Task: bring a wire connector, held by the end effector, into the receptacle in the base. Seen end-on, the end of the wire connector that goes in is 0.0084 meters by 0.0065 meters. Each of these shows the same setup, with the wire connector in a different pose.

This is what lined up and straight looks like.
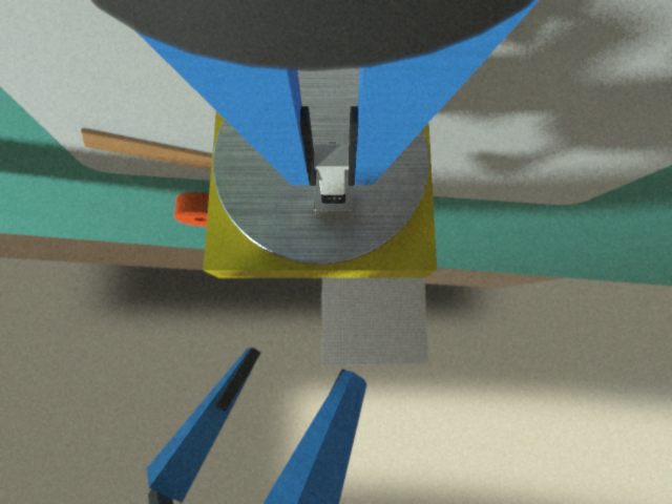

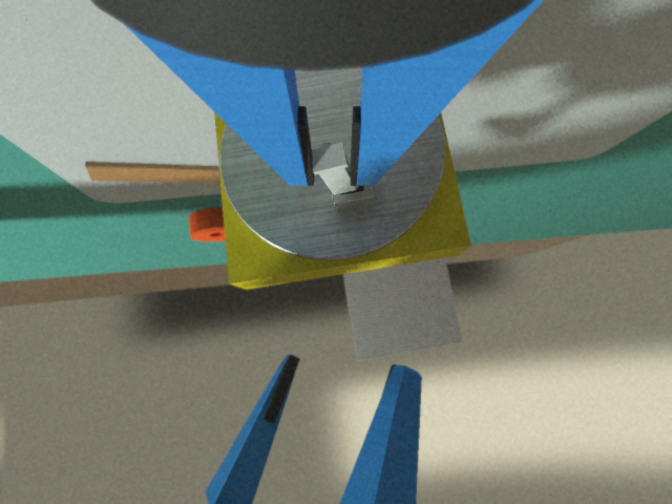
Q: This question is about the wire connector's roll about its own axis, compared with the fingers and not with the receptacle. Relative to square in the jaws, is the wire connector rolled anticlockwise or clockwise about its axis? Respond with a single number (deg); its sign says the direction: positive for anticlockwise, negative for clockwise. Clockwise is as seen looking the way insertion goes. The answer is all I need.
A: 10
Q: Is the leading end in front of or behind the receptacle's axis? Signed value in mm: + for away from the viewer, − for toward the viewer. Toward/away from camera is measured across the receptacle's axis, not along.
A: 0.0
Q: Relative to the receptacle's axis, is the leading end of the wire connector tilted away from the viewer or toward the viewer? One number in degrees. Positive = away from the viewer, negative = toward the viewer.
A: 1
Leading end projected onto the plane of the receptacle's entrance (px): (343, 184)
